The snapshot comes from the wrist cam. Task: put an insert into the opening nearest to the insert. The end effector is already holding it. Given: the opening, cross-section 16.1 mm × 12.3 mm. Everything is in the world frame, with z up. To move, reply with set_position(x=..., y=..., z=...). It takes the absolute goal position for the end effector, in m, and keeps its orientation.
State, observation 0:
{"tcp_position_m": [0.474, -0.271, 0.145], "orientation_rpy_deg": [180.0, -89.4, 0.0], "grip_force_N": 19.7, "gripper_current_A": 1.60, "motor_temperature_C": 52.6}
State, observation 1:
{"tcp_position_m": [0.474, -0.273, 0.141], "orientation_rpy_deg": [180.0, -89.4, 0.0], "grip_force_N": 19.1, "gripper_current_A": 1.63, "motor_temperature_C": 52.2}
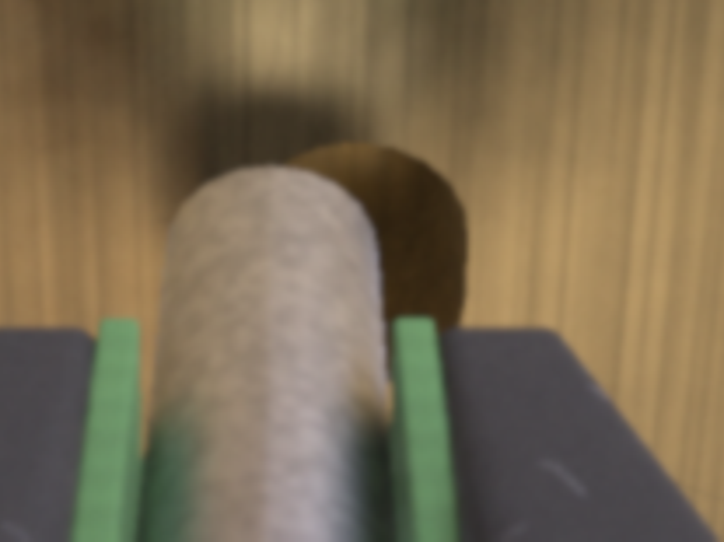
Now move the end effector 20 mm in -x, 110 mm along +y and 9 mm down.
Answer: set_position(x=0.454, y=-0.163, z=0.132)
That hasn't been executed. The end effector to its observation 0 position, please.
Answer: set_position(x=0.474, y=-0.271, z=0.145)
